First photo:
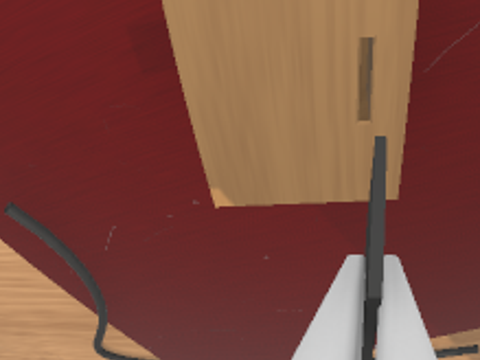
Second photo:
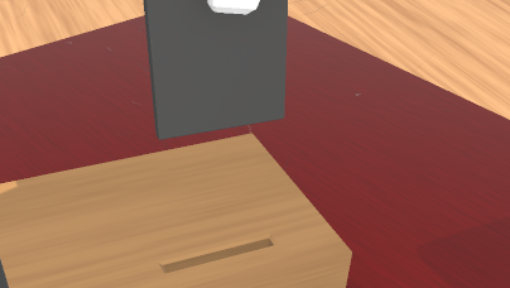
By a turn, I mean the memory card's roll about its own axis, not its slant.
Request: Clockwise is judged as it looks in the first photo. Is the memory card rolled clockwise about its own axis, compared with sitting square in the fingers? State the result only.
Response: Yes
